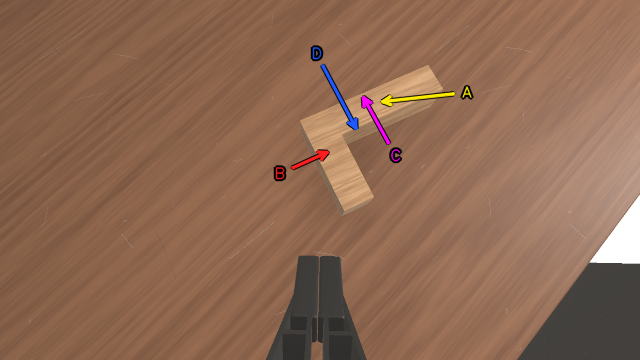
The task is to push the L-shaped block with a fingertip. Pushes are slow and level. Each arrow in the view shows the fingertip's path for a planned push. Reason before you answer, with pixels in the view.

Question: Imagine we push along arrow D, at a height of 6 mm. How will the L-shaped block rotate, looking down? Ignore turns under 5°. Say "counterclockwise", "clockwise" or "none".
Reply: Center of mass: [360, 132]
Path: [322, 65] to [355, 127]
Looking along the push, its line passes 1 mm left of the center of mass.
That leaves almost no lever to turn it.
Answer: none
